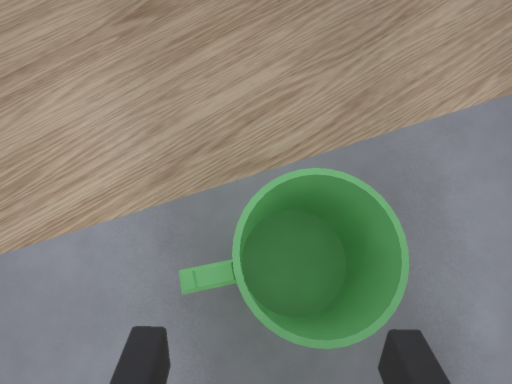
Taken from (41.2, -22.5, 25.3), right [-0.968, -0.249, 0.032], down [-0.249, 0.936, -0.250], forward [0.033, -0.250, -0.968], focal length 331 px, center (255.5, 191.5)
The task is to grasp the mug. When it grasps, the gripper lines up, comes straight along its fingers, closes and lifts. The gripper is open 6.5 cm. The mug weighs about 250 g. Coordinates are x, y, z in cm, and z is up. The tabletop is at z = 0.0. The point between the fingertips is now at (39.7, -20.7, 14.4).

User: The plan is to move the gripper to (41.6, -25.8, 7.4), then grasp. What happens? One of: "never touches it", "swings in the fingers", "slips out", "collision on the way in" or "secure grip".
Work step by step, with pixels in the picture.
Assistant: Open fingertips: (194, 213) and (312, 215)
Their height above the table: 7.4 cm
Way in: clear.
The fingers overlap it by 3.2 cm from their tips.
Width at the pads: 1.3 cm
Once gripped, the pads press on it about 10° from head-on.
Weight: about 250 g
Center of mass: (293, 260)
The pads can hold that.
Answer: secure grip

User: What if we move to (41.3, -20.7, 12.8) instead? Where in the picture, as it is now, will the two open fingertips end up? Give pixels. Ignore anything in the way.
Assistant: (135, 326) and (320, 328)

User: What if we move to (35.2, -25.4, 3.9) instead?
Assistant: (295, 254) and (396, 256)
